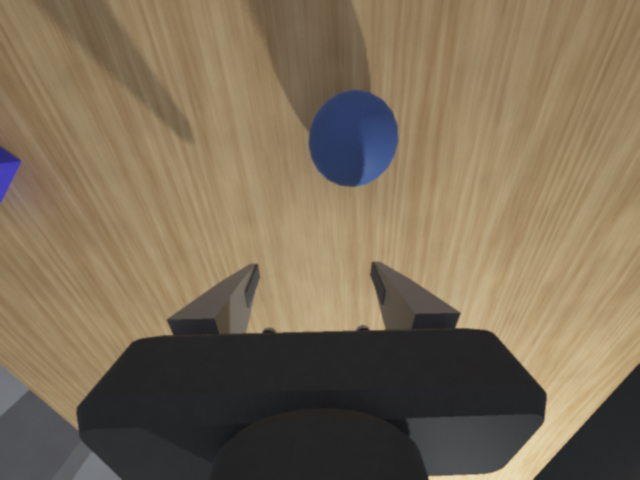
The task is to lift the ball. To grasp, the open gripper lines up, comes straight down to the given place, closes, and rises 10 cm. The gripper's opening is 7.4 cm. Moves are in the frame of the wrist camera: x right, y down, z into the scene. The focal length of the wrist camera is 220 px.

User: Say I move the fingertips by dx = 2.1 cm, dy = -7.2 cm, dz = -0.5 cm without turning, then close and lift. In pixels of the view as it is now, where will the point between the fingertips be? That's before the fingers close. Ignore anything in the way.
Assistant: (347, 157)

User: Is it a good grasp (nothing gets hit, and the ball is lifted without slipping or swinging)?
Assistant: Yes.

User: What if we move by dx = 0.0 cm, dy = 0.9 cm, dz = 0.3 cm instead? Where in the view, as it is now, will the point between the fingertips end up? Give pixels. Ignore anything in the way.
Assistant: (315, 282)

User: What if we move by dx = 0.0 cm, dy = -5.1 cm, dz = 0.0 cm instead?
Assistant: (315, 192)

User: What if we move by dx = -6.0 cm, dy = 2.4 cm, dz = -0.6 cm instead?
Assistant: (220, 308)

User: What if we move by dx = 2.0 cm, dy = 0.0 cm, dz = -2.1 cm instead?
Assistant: (349, 274)

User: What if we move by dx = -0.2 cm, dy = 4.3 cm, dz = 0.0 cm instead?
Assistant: (312, 333)

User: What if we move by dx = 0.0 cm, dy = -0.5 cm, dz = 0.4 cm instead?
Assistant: (315, 260)

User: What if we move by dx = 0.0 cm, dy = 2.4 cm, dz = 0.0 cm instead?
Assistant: (315, 305)

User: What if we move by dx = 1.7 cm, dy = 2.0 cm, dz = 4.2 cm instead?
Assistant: (336, 285)
